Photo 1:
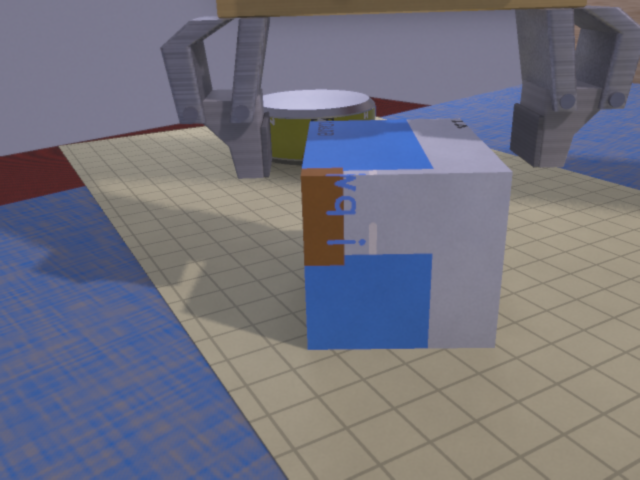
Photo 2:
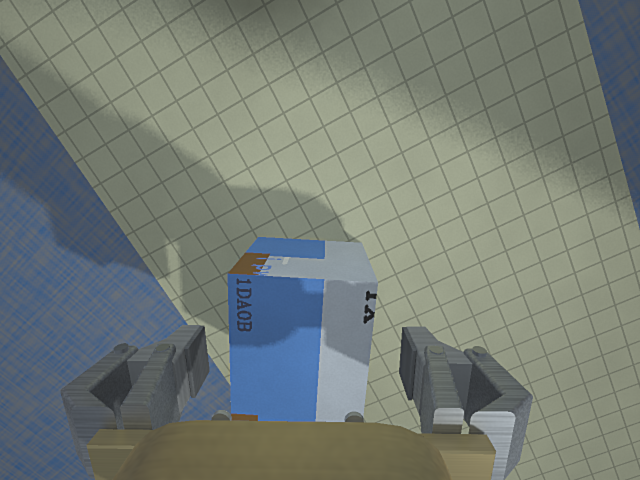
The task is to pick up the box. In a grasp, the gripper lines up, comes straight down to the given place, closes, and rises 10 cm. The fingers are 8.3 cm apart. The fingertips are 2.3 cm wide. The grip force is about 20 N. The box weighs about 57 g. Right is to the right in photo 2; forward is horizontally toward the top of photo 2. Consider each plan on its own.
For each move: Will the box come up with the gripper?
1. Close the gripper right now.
Yes.
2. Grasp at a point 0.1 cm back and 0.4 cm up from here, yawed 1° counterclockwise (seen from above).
Yes.
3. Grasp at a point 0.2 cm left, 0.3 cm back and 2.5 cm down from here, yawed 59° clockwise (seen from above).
No.
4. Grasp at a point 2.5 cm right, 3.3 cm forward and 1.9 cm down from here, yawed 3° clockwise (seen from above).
No.
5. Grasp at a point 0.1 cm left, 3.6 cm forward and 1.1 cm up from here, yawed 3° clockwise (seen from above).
No.
